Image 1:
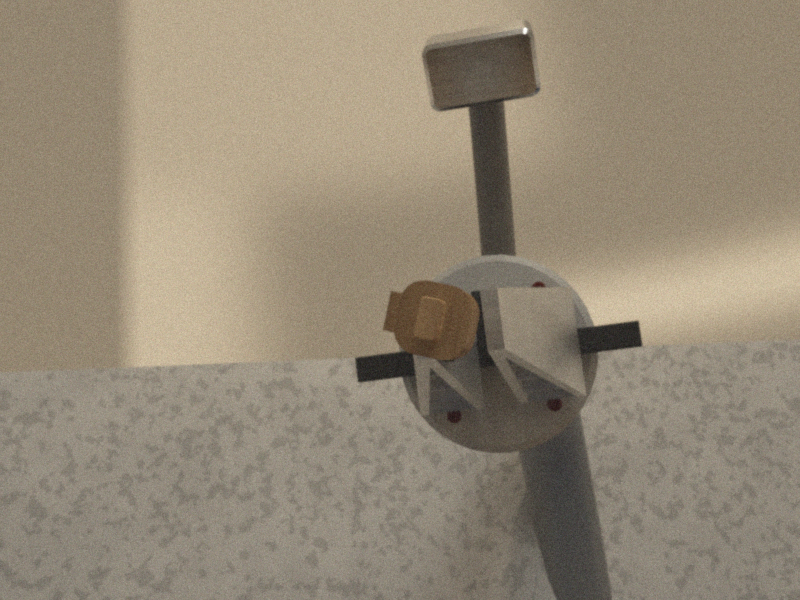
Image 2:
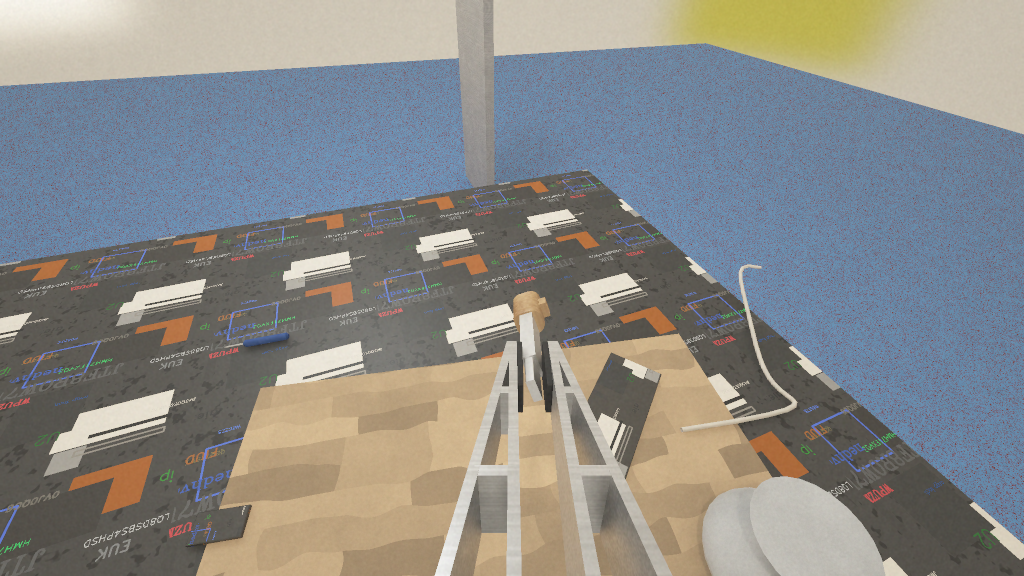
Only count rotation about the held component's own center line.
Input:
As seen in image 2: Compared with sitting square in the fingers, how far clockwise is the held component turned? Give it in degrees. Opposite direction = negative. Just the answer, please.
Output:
-19
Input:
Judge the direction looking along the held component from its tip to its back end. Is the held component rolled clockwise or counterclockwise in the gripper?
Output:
clockwise
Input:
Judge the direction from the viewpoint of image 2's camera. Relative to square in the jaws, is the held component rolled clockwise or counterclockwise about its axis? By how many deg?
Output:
counterclockwise, 19°
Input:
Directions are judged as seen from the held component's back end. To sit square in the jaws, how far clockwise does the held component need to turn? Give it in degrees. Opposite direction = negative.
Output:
19
